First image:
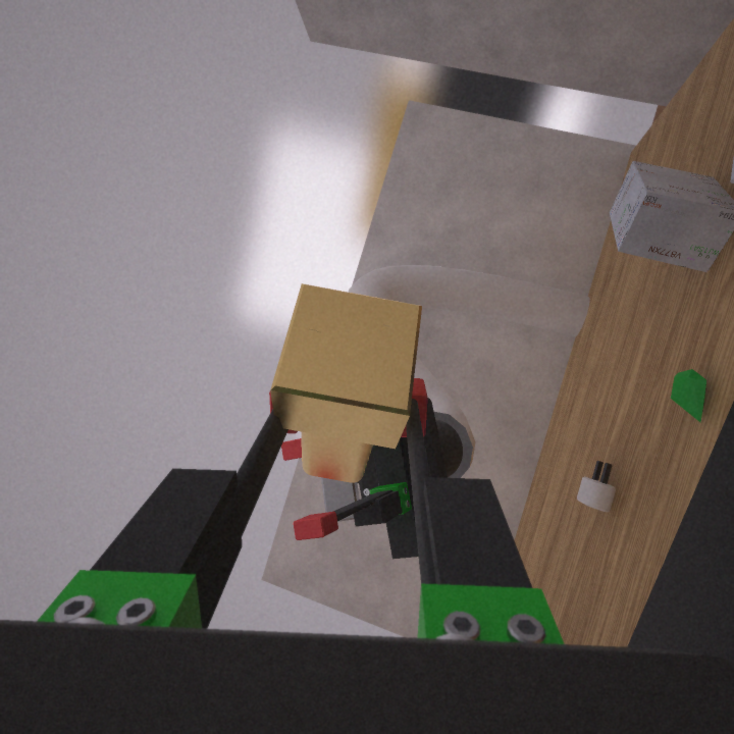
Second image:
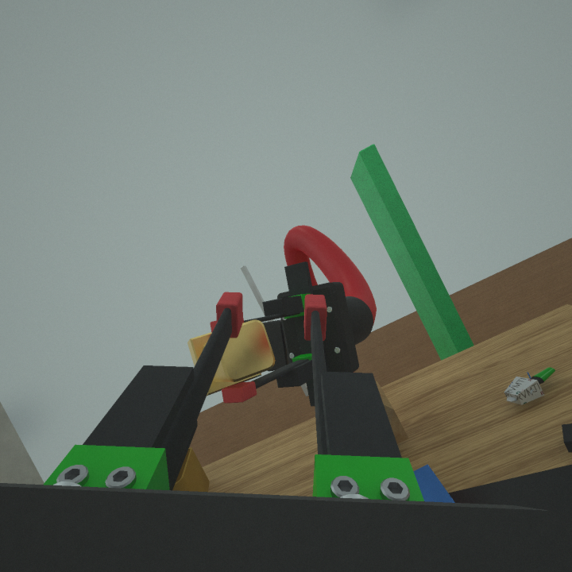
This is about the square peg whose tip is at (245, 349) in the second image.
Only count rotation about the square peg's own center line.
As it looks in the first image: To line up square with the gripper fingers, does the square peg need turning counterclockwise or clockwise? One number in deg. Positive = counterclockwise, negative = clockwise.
6

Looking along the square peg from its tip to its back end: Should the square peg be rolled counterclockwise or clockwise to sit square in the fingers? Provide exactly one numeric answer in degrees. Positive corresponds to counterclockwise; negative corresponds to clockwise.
-6

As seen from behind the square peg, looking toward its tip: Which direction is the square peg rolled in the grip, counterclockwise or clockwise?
clockwise
